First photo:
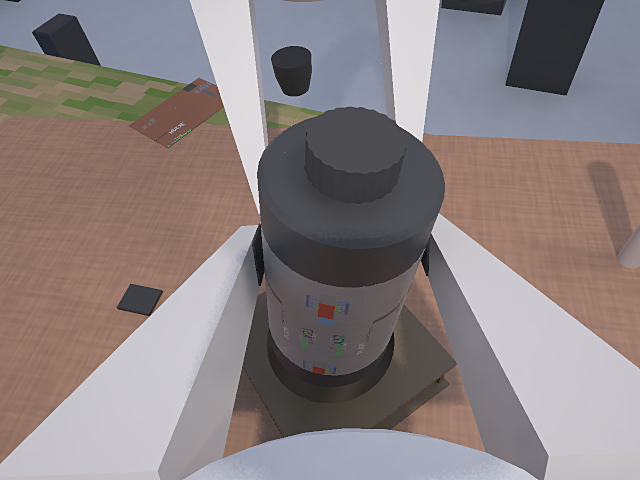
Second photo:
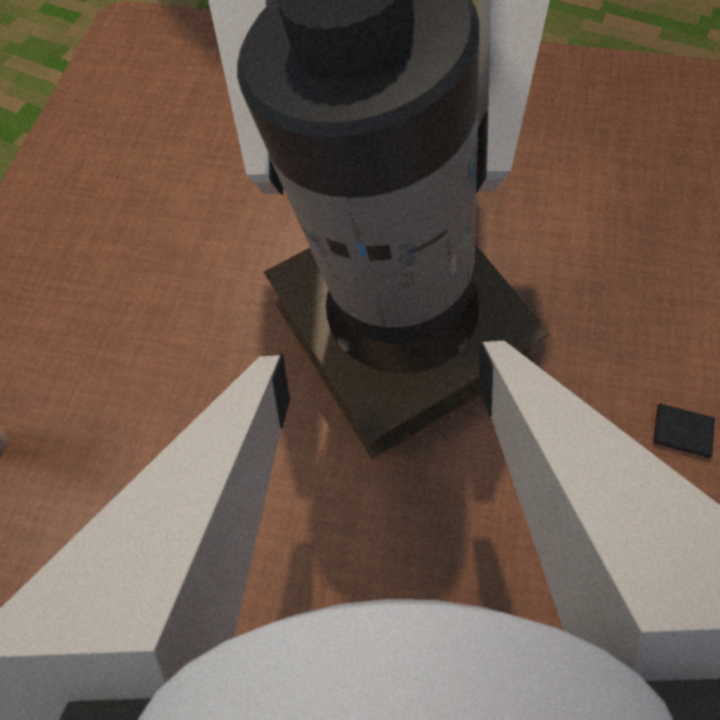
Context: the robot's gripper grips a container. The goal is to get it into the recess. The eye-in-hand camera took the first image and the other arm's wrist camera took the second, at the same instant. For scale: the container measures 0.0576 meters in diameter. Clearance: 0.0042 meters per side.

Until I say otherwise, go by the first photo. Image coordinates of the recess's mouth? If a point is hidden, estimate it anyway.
x=330, y=338

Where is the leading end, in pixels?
x=328, y=330

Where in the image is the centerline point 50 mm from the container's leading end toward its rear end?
x=336, y=274

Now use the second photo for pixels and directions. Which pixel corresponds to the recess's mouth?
x=401, y=303

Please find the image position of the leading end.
x=402, y=282

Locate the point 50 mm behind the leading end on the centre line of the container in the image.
x=386, y=202

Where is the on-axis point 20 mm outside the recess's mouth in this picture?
x=403, y=278

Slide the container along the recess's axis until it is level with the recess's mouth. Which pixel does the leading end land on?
x=401, y=298

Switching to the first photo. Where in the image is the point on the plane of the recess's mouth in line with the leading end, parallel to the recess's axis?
x=330, y=342

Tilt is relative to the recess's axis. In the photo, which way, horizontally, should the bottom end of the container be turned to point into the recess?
Right

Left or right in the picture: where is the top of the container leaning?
Right

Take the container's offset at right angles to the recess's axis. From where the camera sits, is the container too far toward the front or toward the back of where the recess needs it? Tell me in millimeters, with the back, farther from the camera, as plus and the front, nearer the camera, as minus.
-2.1 mm
